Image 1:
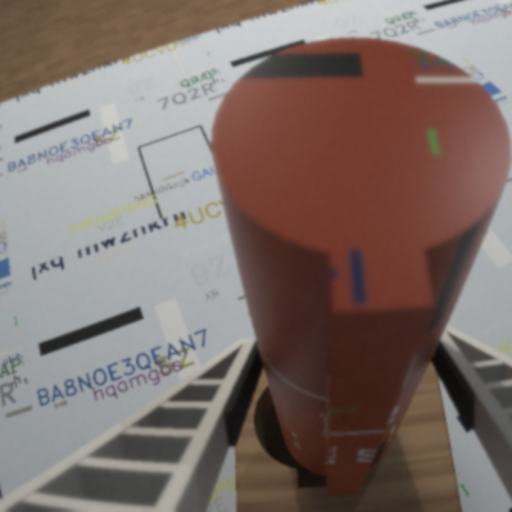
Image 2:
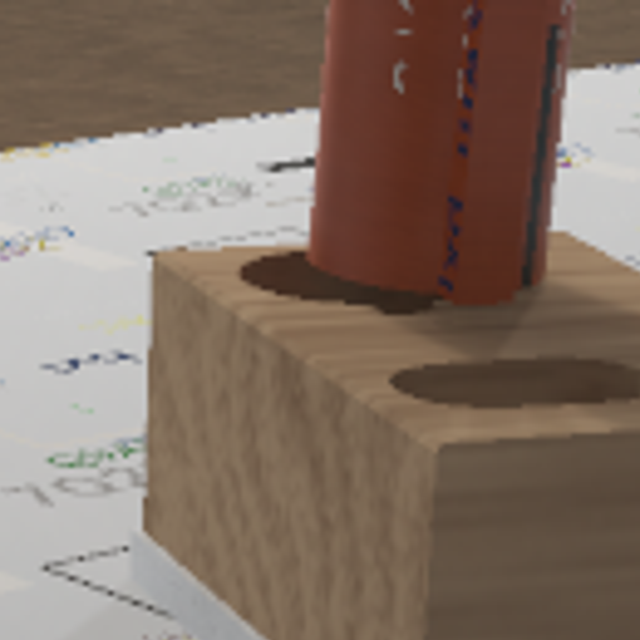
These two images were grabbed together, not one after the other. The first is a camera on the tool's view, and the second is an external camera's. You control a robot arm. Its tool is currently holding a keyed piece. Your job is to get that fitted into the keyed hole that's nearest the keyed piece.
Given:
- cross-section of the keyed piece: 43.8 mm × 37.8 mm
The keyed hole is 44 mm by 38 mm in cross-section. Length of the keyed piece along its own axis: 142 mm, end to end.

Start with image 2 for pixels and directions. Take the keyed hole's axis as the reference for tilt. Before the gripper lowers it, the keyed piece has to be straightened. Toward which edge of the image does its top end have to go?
Left

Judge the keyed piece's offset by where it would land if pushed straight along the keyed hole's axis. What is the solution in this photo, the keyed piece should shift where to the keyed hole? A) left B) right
A

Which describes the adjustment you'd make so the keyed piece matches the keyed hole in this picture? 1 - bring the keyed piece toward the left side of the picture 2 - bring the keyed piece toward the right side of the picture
1

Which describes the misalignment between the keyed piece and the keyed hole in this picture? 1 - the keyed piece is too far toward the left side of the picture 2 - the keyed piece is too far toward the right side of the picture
2
